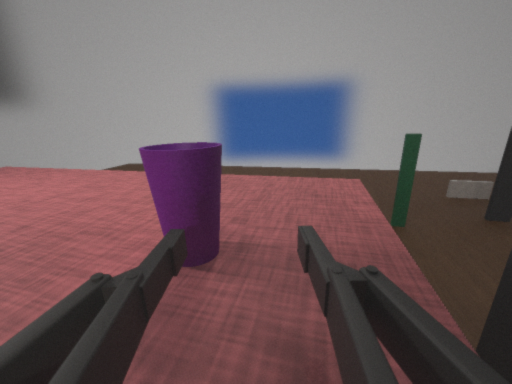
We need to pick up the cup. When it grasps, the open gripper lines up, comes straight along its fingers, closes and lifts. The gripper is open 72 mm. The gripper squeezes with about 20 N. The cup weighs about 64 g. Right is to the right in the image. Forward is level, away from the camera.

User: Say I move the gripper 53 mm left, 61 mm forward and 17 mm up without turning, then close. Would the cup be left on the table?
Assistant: No

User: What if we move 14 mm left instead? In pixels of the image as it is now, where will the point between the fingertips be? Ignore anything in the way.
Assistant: [220, 240]

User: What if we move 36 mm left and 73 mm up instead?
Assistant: [170, 125]

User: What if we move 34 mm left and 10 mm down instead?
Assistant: [191, 255]
